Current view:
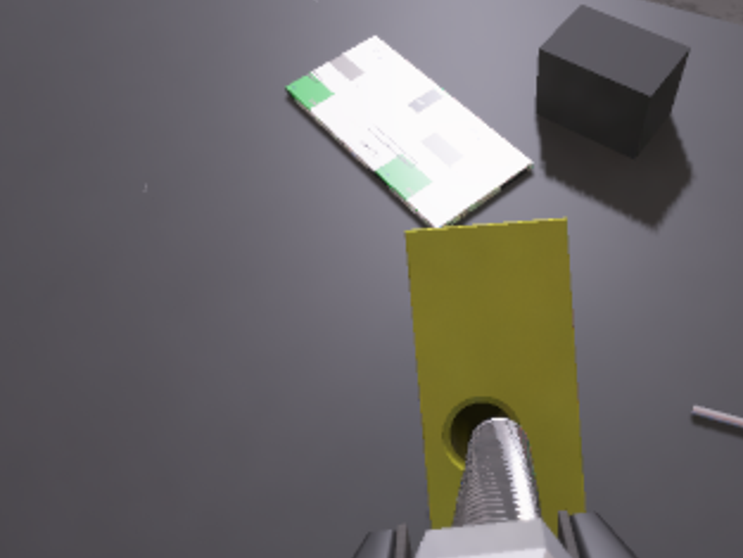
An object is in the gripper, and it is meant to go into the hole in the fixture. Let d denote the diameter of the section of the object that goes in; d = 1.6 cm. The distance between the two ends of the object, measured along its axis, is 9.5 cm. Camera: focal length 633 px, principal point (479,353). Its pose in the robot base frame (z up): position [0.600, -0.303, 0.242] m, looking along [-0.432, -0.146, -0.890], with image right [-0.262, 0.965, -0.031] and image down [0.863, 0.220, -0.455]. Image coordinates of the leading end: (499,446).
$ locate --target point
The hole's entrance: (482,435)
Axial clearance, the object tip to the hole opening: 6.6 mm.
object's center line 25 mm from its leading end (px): (498,476)
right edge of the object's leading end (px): (527,446)
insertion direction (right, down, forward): [-0.01, -0.09, 1.00]
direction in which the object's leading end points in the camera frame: [0.04, -0.11, 0.99]
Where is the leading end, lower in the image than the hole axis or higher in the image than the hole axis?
lower
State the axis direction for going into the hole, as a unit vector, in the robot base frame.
[-0.51, -0.18, -0.84]
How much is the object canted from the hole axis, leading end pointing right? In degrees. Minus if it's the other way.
3
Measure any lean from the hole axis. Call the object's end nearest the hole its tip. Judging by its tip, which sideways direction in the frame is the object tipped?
Right
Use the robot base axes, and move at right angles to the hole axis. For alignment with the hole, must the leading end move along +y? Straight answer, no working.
no
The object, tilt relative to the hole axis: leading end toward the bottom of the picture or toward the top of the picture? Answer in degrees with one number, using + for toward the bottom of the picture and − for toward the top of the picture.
-1
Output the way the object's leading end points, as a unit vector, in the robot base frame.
[-0.54, -0.13, -0.83]
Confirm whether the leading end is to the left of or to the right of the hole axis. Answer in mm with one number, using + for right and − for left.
4.4
